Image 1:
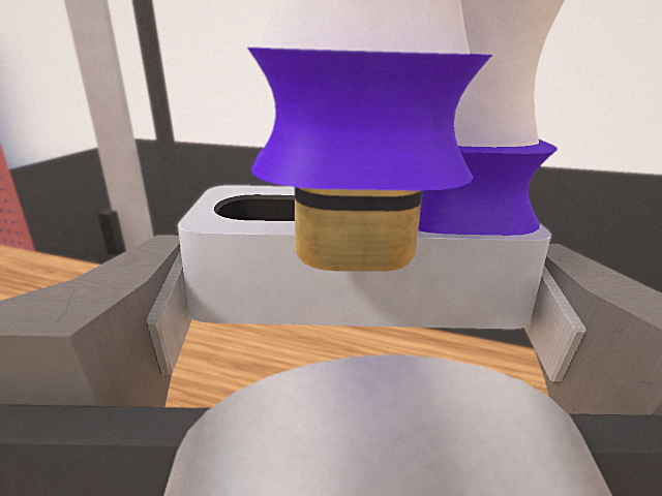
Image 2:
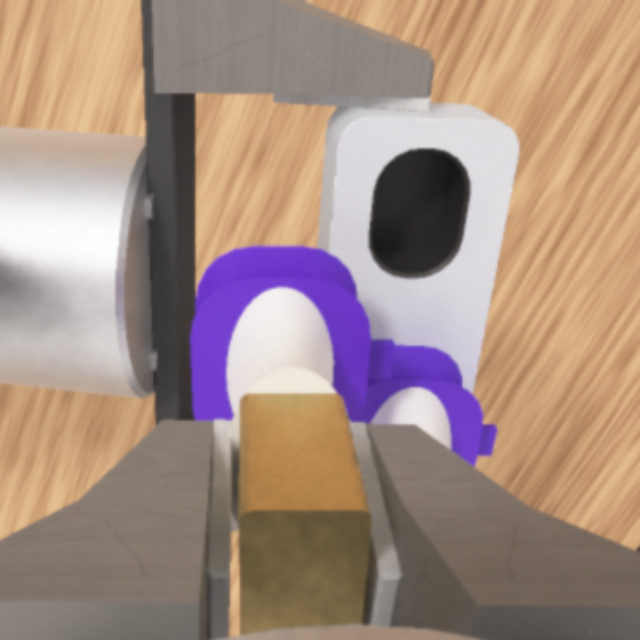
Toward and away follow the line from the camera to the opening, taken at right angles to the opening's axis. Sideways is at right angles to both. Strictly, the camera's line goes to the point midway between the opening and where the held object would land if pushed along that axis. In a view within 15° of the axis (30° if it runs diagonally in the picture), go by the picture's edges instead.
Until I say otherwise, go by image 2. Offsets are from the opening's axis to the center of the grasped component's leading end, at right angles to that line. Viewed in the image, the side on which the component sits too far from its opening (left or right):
Left
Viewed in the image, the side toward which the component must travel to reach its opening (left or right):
Right
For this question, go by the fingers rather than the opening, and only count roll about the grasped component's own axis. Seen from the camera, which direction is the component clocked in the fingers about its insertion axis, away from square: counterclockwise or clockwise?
counterclockwise
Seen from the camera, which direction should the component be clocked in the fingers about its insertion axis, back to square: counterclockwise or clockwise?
clockwise
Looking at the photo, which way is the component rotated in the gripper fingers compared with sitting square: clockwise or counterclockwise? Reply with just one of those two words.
counterclockwise
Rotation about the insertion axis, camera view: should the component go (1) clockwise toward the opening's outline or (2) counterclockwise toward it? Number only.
1
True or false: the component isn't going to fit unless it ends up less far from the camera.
True
